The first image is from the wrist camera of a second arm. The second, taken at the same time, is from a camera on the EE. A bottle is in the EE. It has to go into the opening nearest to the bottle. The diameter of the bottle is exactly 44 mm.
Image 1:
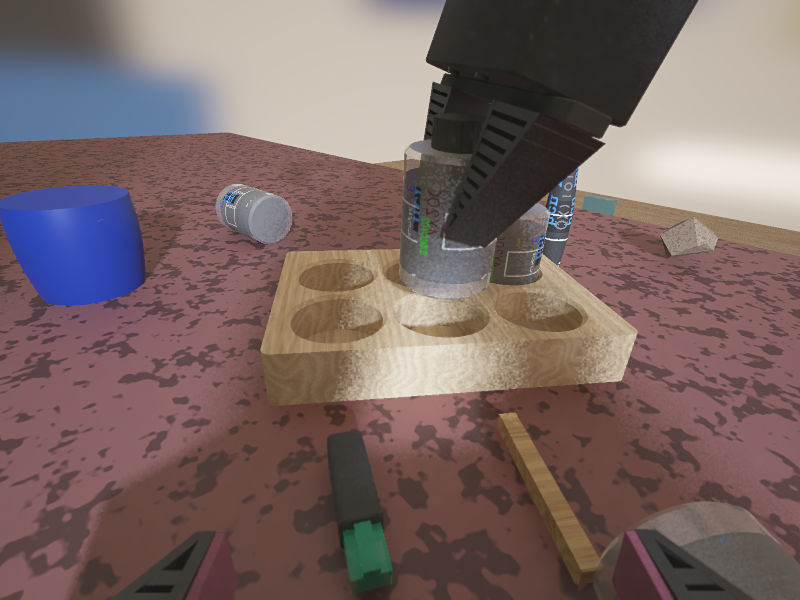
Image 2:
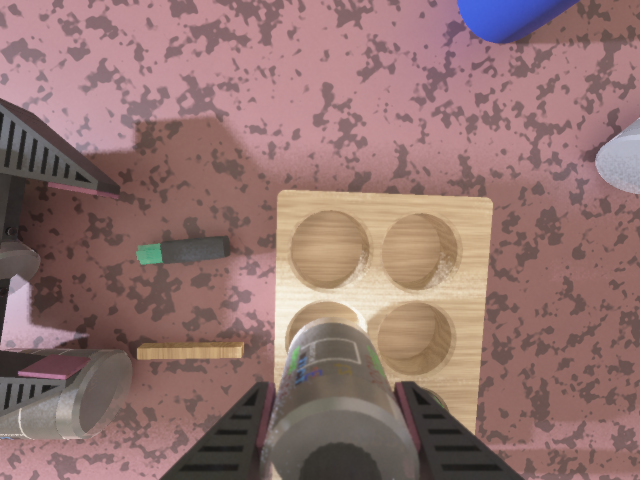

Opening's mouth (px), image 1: (441, 311)
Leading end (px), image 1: (443, 279)
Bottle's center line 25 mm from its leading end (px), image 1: (448, 231)
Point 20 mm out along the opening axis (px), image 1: (444, 275)
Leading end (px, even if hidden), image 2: (331, 357)
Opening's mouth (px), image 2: (327, 340)
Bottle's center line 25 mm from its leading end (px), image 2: (333, 390)
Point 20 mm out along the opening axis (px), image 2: (331, 359)
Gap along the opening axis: 18.1 mm
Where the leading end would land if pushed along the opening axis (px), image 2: (328, 340)
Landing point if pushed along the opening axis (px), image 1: (440, 311)
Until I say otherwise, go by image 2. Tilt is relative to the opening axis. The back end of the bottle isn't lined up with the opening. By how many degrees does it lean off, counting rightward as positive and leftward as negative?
-4°
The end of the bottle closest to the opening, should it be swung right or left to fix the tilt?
It should be swung left.
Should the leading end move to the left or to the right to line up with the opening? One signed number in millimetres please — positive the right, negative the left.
-0.4
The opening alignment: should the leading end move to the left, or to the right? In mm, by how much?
0.4 mm left
